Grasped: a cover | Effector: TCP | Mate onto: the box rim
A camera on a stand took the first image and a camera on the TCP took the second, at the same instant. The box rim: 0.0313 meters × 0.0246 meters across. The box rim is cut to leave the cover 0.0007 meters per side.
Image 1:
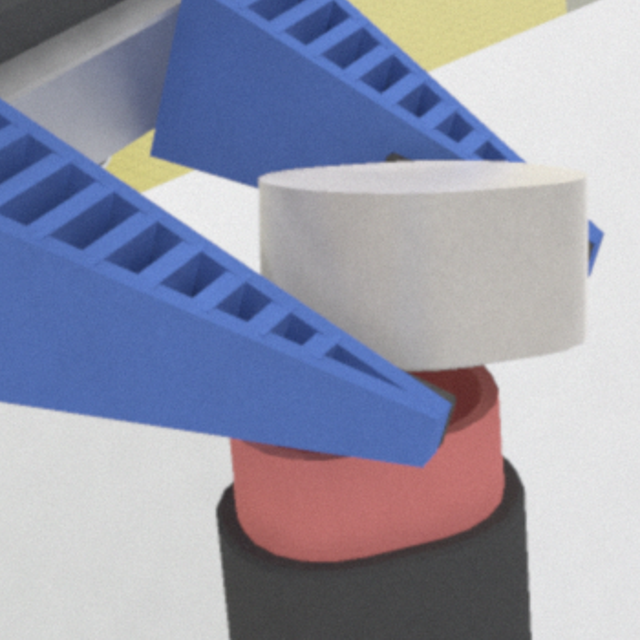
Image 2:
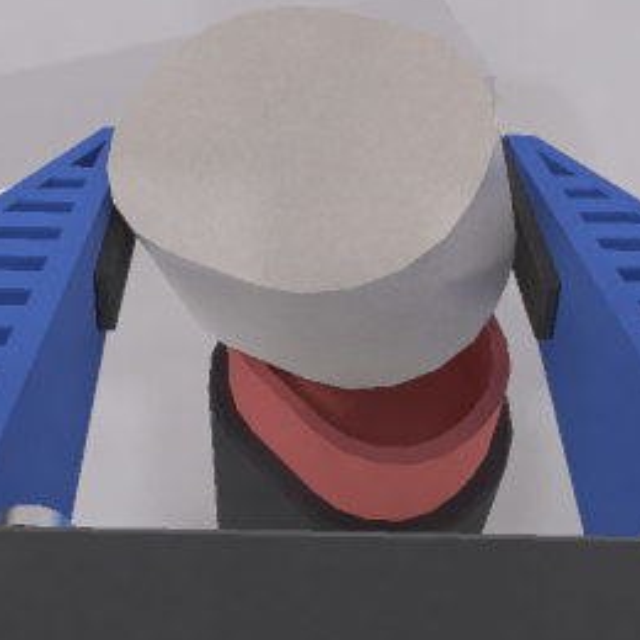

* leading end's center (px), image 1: (424, 340)
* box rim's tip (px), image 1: (362, 398)
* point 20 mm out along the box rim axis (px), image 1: (350, 239)
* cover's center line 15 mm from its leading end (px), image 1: (424, 209)
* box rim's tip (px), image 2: (366, 330)
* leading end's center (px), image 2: (337, 239)
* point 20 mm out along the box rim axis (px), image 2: (382, 213)
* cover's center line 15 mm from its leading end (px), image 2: (303, 157)
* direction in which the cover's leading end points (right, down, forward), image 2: [0.26, 0.63, 0.73]
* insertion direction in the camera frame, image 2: [-0.02, 0.70, 0.71]
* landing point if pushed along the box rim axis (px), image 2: (334, 277)
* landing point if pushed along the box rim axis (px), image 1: (428, 394)

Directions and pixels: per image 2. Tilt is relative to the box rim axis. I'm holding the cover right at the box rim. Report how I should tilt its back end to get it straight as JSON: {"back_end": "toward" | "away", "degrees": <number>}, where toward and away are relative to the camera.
{"back_end": "away", "degrees": 6}

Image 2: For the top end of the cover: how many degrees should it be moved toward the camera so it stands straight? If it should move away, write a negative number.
-6°

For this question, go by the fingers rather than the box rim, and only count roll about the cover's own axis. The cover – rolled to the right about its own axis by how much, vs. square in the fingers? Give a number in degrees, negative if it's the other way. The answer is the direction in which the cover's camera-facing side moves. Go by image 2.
-29

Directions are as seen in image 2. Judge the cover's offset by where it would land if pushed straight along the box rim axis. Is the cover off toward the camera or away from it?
away

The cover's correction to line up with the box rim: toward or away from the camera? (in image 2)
Toward

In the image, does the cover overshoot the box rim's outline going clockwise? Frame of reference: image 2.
No.

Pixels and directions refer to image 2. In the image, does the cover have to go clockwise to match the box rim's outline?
Yes.
